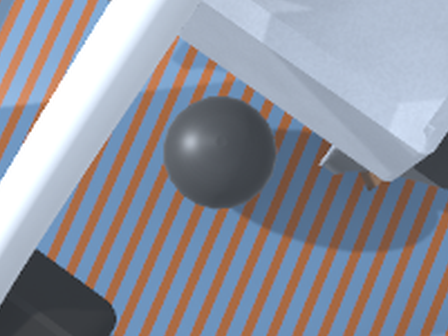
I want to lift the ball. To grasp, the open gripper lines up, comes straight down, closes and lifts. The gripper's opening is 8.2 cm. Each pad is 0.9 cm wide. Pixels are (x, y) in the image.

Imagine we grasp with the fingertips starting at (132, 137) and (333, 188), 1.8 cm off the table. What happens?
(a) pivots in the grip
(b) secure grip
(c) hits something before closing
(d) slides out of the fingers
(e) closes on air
b
